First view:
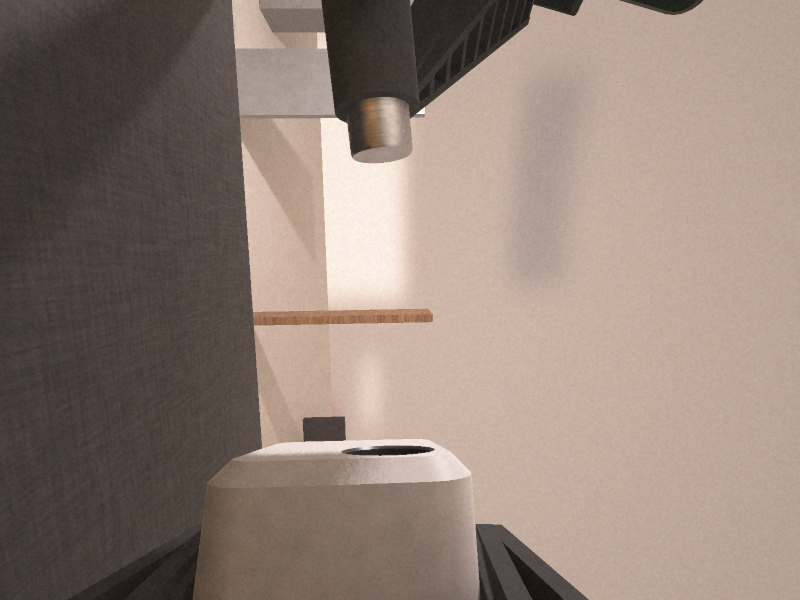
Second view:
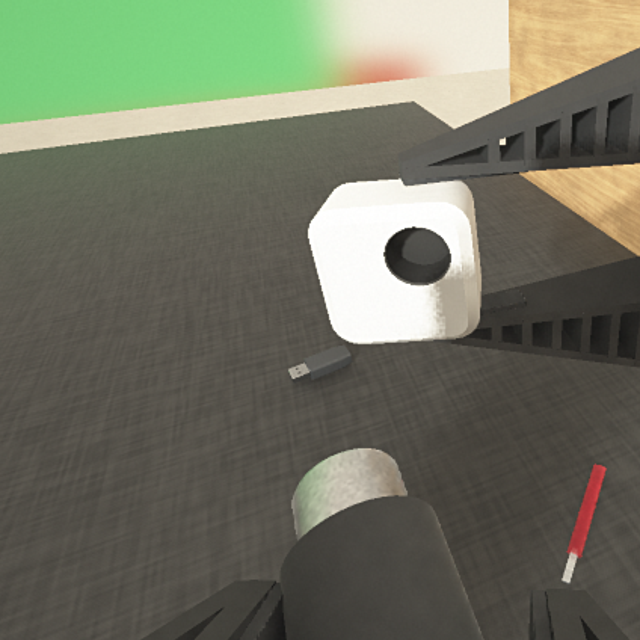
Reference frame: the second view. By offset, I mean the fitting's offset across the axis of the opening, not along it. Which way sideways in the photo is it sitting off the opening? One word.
left

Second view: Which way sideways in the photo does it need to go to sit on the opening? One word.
right

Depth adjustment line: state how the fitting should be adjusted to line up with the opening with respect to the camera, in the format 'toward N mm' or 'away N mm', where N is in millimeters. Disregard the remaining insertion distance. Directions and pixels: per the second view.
toward 1.0 mm

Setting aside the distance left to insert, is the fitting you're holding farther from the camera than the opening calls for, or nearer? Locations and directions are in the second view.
Farther

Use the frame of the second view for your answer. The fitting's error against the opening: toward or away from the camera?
Away

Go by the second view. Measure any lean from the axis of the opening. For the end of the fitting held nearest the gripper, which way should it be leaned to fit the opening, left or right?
left

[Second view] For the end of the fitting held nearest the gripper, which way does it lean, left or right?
right
